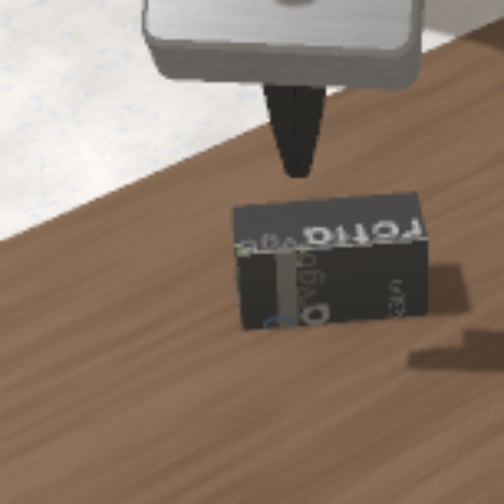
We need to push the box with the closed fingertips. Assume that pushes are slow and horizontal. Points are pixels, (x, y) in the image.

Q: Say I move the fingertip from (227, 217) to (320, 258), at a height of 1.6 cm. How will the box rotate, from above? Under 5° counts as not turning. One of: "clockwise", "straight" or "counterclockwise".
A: counterclockwise
